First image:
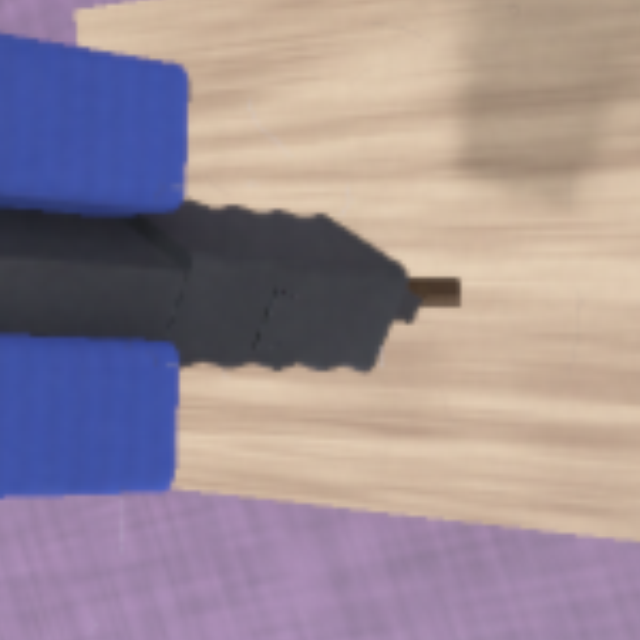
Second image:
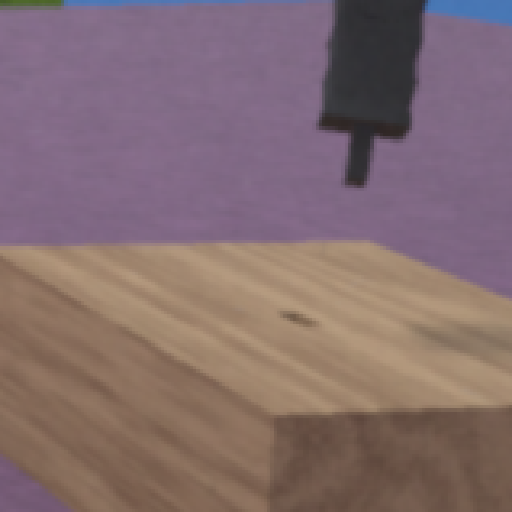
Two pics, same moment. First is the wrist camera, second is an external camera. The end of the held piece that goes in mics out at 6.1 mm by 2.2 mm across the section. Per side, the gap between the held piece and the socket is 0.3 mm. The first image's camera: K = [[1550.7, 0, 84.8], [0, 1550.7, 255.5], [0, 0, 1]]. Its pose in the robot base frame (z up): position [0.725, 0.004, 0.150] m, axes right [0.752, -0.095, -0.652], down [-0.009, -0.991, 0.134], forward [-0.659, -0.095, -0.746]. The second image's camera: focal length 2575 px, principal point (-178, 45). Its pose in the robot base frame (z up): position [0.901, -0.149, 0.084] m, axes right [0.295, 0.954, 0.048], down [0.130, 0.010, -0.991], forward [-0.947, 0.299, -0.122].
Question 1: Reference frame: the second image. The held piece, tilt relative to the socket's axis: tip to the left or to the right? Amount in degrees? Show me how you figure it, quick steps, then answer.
Tip at (355, 183)
10 mm back along its center line: (368, 90)
If it were straight, that would be at (362, 89)
The difference has a component of 5.9 px to the right
At about 9.63 px/mm, that's 5.9 / 9.63 = 0.6 mm
Its back end leans asin(0.6 / 10) = 3° that way, so its tip points to the left
=> left, 3 degrees

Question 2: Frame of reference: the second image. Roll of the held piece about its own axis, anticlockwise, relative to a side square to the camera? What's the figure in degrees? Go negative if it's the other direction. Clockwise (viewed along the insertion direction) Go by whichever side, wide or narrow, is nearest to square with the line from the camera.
4

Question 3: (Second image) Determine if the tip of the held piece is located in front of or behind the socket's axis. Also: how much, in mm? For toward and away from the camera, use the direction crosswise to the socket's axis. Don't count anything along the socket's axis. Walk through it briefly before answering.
The second image: tip at (355, 183), socket at (299, 319)
The first image: tip at (394, 294), socket at (428, 292)
Let g be the gap along the axis, d the offset away from the second image's camera, and s the offset to the right in the second image
s ≈ 4.8 mm
In the second image it looks 14.7 mm out along the axis: 0.98 g + 0.21 d = 14.7
In the first image it looks -0.6 mm across the axis (down is positive): -0.7 d - 0.71 s = -0.6
Solving: g = 15.9 mm, d = -4.0 mm
=> in front, 4.0 mm

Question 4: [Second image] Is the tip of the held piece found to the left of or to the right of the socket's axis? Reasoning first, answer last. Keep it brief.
Tip at (355, 183), socket at (299, 319)
Gap along the axis ≈ 15.9 mm
Pushed straight in, it lands at (344, 331)
Its miss has a component of 45.3 px to the right
Scale that way ≈ 9.46 px/mm
Offset = 45.3 / 9.46 = 4.8 mm
=> right

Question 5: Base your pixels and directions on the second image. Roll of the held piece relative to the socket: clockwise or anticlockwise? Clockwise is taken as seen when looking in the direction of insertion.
clockwise

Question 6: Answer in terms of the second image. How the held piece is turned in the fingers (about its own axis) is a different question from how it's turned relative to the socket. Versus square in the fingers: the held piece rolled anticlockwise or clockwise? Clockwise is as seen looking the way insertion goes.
clockwise

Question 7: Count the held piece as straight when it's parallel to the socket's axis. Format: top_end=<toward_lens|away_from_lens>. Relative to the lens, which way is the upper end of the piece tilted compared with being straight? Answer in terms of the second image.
top_end=away_from_lens

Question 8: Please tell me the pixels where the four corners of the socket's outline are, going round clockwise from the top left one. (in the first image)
(395, 277), (459, 277), (461, 307), (397, 306)

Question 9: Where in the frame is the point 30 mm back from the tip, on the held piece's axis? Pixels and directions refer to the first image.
(101, 275)

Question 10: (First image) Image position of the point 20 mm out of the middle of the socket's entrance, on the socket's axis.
(310, 329)

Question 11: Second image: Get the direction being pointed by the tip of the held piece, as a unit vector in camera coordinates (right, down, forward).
[-0.16, 0.97, -0.15]

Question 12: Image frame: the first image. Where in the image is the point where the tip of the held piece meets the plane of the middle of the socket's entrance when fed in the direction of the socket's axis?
(484, 267)

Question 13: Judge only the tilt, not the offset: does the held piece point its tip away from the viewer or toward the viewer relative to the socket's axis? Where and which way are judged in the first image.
toward

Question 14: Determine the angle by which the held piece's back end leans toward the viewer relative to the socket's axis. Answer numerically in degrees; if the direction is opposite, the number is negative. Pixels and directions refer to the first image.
-10
